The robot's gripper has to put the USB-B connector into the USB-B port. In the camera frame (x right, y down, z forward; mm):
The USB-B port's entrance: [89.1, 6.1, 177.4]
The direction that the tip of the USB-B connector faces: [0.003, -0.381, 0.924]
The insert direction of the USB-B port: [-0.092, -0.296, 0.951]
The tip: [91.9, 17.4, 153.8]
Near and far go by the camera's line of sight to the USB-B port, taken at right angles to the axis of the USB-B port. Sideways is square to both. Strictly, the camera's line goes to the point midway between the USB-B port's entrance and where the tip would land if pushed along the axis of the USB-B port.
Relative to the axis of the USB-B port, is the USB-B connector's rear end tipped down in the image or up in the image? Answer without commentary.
down

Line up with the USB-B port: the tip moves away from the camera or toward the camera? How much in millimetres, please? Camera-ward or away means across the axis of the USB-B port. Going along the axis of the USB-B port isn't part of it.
toward, 2.3 mm

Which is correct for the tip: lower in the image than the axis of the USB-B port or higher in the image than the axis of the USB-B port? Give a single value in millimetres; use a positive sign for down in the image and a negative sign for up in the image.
3.1

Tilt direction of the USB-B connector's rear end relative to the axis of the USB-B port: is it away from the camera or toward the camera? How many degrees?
toward, 2°
